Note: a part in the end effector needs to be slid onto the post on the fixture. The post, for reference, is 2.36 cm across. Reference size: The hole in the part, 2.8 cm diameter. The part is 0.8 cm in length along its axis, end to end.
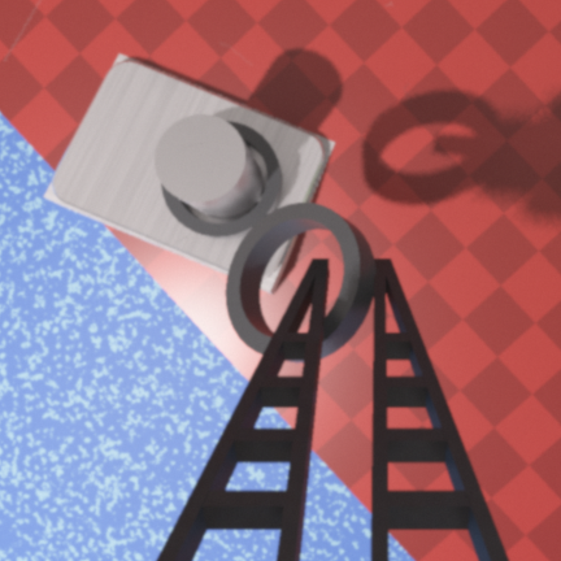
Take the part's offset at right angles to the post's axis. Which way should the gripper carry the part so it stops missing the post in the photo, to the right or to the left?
It should carry it to the left.
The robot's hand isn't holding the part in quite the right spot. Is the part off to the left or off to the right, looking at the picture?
It's off to the right.
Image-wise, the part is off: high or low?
Low
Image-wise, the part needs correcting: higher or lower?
Higher
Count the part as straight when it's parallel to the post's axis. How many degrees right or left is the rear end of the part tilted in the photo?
28° left.
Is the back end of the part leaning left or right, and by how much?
Left, 28°
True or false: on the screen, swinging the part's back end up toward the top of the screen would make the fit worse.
True
